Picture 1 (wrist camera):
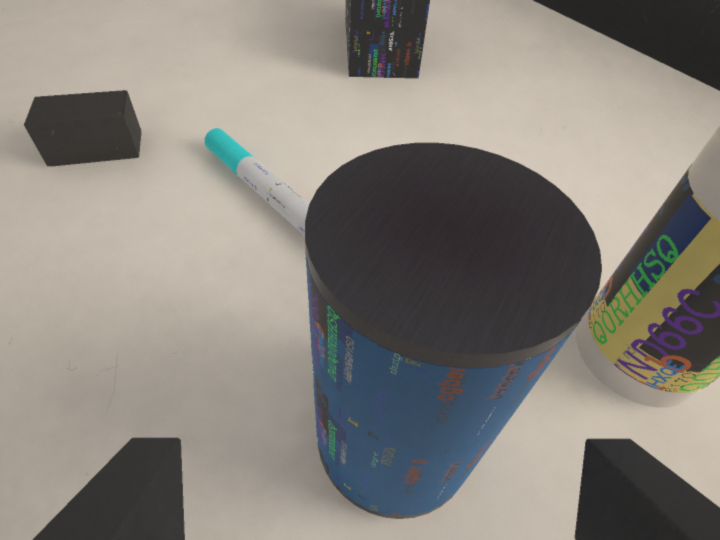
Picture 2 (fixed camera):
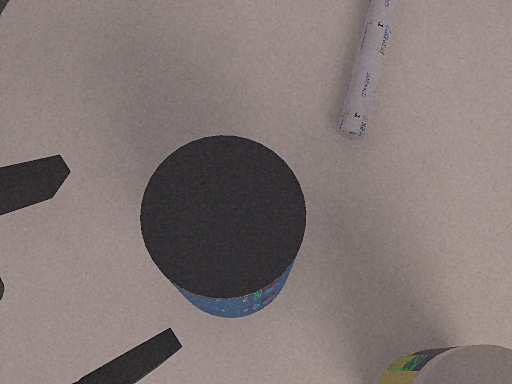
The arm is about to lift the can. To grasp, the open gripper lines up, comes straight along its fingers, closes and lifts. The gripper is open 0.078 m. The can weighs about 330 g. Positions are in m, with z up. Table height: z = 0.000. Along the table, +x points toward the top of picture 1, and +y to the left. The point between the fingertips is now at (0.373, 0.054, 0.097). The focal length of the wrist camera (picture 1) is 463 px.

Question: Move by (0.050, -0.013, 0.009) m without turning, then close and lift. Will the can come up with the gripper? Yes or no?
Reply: Yes
